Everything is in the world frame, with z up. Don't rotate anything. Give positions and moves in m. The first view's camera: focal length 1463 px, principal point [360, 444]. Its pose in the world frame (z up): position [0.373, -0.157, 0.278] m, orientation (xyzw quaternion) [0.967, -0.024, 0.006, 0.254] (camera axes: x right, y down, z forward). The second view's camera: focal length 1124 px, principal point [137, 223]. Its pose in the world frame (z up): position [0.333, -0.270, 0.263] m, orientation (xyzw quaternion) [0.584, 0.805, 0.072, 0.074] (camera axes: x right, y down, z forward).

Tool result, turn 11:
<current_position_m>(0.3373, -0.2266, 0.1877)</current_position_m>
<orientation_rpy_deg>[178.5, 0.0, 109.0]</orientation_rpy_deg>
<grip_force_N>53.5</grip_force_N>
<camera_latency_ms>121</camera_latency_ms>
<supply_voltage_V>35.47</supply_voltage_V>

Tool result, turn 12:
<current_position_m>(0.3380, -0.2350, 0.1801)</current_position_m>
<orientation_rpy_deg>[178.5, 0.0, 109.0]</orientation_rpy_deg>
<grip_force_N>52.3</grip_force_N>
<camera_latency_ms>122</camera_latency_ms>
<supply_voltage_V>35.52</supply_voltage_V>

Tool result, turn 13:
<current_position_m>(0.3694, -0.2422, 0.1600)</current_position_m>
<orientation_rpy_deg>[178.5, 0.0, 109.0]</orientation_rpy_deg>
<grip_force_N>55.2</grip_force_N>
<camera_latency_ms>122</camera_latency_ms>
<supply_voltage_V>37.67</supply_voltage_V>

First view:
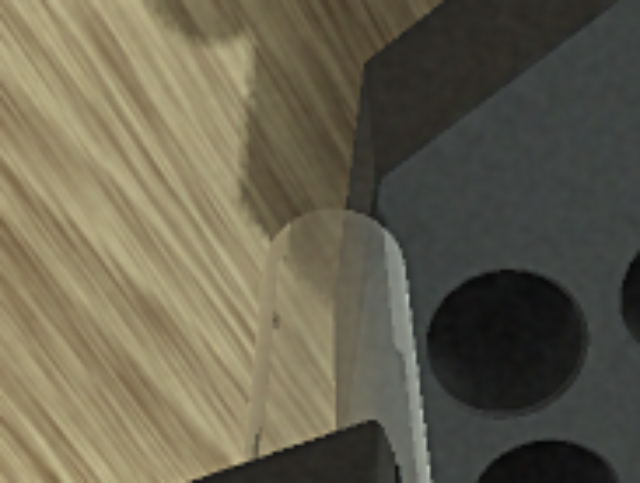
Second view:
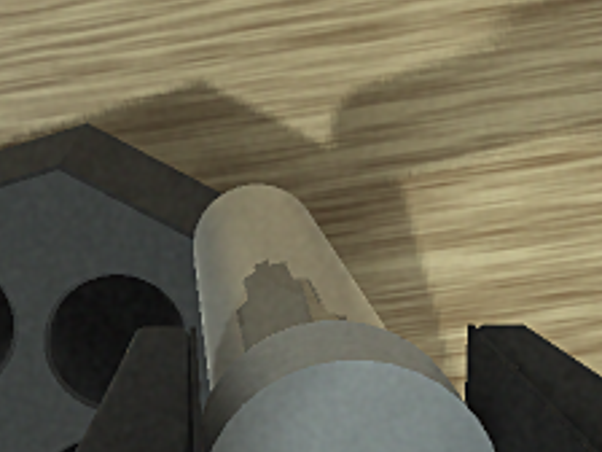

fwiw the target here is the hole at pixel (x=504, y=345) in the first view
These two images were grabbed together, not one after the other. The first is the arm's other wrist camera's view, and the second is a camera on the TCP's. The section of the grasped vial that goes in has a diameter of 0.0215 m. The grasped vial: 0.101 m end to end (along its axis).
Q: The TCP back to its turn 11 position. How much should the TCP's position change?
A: (-0.0321, 0.0156, 0.0277)

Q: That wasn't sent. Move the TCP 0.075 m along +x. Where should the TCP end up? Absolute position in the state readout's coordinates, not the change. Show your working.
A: Now at (0.3694, -0.2422, 0.1600)
Move by (0.0750, 0.0000, 0.0000)
x: 0.3694 + 0.0750 = 0.4444
y: -0.2422 + 0.0000 = -0.2422
z: 0.1600 + 0.0000 = 0.1600
So: (0.4444, -0.2422, 0.1600)

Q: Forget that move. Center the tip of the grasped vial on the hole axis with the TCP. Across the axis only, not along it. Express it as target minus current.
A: (0.0268, -0.0170, 0.0000)
